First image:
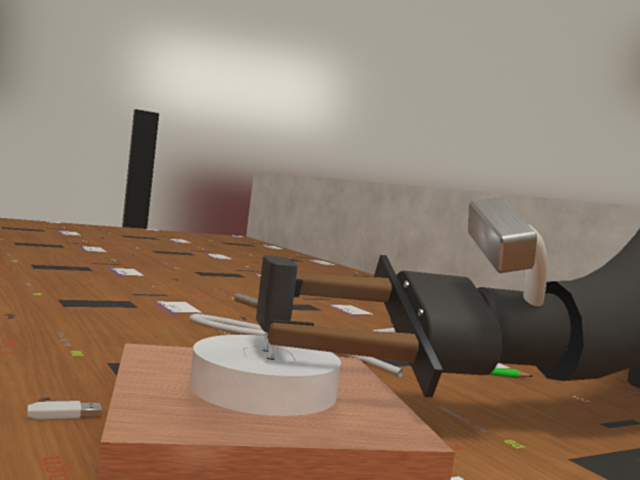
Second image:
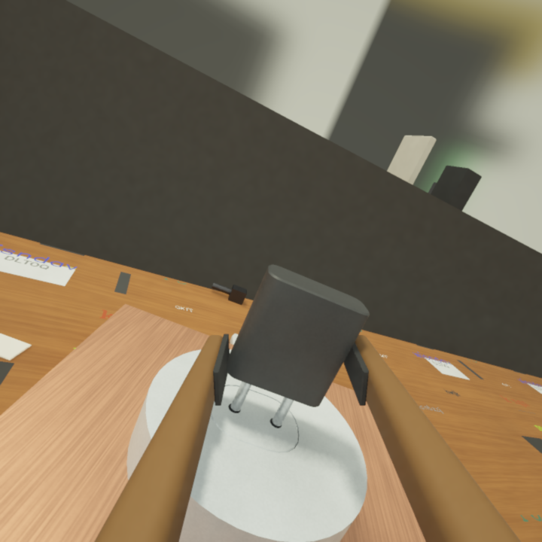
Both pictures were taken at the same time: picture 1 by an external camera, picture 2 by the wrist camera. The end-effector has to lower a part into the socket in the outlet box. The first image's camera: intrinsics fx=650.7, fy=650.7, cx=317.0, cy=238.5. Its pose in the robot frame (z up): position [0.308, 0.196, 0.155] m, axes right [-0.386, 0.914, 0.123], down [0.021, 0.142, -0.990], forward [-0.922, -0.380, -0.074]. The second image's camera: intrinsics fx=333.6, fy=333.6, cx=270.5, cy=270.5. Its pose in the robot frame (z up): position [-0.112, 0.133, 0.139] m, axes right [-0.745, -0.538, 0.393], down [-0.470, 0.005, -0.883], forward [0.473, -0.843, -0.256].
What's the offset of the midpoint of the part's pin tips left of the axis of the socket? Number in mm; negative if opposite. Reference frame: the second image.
-0.2
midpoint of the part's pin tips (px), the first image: (268, 354)
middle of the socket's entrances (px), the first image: (268, 354)
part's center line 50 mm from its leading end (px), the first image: (277, 278)
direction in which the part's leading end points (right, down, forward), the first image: [-0.12, 0.99, 0.07]
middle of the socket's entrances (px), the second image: (255, 415)
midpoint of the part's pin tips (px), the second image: (255, 415)
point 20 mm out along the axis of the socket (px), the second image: (273, 378)
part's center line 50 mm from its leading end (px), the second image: (305, 315)
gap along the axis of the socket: 0.2 mm
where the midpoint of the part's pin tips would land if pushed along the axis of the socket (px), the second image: (255, 415)
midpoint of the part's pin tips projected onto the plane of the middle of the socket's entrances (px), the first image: (268, 354)
